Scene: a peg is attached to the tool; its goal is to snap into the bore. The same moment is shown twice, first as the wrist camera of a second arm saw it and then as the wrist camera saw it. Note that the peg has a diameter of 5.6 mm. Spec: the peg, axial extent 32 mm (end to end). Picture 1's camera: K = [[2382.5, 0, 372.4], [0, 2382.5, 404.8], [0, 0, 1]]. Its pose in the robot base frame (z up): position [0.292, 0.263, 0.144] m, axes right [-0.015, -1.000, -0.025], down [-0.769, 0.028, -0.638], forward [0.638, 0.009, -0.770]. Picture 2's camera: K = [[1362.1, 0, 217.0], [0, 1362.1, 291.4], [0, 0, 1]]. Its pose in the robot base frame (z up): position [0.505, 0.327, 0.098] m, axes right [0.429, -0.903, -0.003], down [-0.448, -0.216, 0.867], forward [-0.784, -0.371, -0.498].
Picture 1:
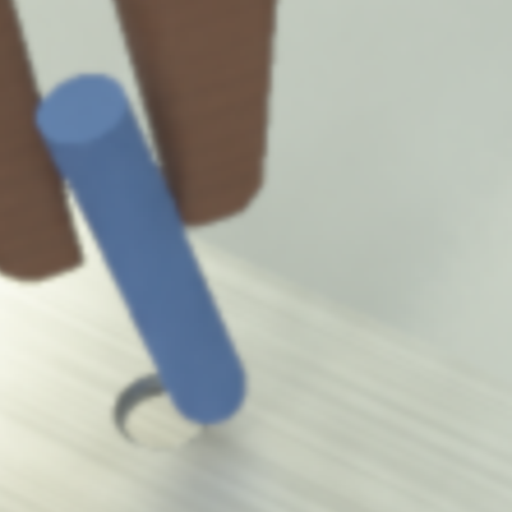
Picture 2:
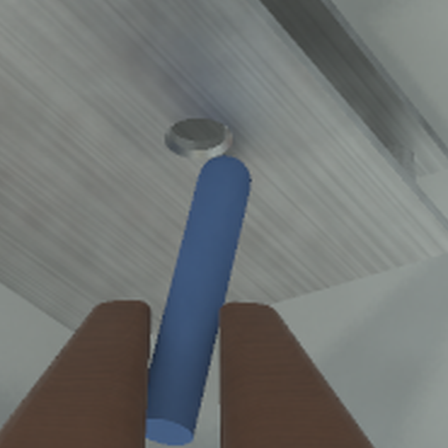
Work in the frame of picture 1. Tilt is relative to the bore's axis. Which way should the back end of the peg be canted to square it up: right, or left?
It should be canted right.
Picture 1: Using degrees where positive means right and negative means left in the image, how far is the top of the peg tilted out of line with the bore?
-10.9°
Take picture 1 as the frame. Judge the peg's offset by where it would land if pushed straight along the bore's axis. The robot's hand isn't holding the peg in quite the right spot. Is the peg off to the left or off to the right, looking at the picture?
It's off to the right.
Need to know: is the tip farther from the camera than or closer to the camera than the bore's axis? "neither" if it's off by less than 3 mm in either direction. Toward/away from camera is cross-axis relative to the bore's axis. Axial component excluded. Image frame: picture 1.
neither
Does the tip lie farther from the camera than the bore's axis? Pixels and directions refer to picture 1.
no
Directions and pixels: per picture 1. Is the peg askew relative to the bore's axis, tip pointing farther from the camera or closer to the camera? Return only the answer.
farther
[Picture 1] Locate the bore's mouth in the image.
(163, 410)
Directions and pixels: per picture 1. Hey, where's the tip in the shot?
(217, 407)
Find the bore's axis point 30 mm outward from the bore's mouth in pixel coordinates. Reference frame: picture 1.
(118, 98)
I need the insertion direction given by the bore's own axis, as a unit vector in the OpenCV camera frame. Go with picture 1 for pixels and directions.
[0.02, 0.64, 0.77]
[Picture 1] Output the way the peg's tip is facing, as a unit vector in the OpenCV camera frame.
[0.20, 0.56, 0.80]
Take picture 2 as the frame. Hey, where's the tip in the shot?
(229, 161)
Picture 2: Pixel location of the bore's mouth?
(198, 139)
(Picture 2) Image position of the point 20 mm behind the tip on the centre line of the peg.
(190, 324)
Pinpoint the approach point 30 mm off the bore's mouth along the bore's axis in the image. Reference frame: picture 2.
(195, 401)
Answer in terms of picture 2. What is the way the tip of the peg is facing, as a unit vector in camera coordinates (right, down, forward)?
[0.20, -0.84, 0.50]
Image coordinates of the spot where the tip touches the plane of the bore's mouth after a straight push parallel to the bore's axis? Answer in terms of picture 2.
(229, 152)
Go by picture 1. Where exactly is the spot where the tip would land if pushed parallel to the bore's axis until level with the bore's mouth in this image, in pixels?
(218, 417)
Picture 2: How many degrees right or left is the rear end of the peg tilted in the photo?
11.2° left.
